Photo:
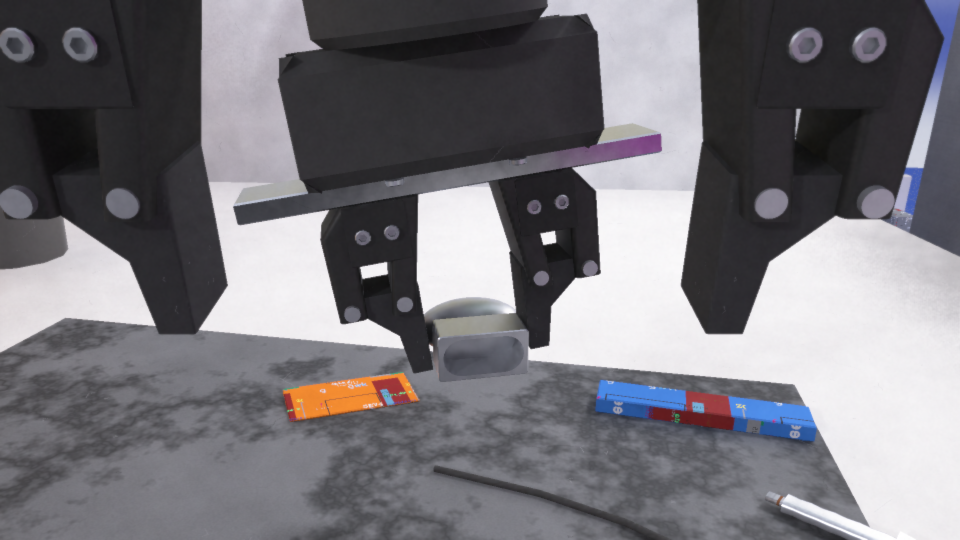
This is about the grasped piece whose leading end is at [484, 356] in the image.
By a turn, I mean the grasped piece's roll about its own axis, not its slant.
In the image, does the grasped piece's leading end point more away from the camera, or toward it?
toward
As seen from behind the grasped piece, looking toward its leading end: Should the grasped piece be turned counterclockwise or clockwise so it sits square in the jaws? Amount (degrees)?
clockwise, 7°
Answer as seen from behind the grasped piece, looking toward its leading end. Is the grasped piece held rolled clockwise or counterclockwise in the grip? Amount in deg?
counterclockwise, 7°
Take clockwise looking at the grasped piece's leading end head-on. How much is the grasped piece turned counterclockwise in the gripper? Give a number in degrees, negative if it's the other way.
-7
